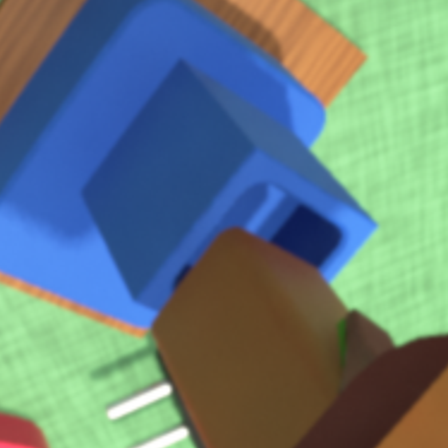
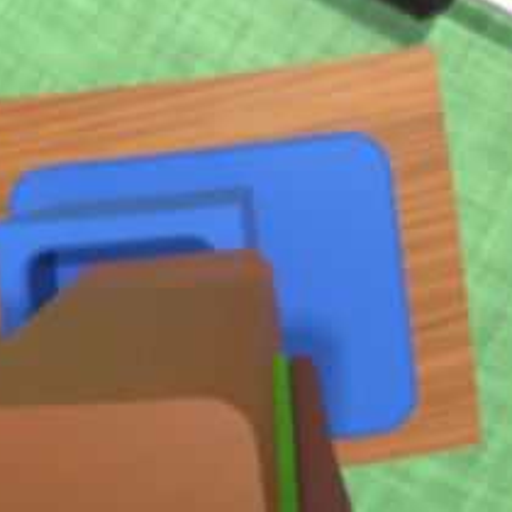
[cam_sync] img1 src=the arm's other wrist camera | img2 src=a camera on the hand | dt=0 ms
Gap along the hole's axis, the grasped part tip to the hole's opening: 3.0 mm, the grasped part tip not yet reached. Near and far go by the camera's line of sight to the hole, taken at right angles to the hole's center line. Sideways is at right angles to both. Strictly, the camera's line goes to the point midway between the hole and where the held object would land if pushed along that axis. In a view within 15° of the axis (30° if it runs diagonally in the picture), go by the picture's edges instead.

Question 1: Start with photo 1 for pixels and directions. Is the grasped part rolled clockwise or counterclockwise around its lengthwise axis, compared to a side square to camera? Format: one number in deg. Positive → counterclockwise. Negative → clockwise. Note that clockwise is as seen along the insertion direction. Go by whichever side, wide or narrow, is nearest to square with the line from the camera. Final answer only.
26
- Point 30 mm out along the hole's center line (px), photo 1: [344, 379]
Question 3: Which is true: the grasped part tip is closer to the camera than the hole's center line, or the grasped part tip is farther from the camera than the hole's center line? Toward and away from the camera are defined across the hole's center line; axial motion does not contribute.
Farther
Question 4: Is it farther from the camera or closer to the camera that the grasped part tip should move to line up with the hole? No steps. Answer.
Closer
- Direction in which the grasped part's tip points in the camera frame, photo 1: [-0.41, -0.56, 0.72]
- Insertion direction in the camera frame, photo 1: [-0.44, -0.59, 0.68]
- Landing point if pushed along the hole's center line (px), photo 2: [186, 343]
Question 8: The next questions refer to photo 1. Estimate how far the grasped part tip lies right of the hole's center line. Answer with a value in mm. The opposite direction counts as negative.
-7
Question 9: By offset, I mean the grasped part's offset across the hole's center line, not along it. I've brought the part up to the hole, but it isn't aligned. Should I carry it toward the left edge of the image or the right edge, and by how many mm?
The right edge, 7 mm
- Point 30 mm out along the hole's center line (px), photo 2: [74, 406]
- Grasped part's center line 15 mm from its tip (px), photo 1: [272, 358]
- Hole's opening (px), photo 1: [262, 263]
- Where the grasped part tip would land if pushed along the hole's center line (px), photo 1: [231, 293]
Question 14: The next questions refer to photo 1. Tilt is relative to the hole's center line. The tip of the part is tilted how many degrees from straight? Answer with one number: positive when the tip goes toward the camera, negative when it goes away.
-3°
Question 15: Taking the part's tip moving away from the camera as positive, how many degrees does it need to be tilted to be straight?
-3°
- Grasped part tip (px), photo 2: [183, 348]
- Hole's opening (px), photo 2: [126, 339]
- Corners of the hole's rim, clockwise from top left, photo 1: [258, 178], [352, 235], [266, 336], [166, 293]
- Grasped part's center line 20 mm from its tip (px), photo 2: [160, 403]
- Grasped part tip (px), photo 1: [238, 303]
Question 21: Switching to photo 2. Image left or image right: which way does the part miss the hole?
Image right
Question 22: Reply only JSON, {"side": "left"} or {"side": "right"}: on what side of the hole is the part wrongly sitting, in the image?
{"side": "right"}
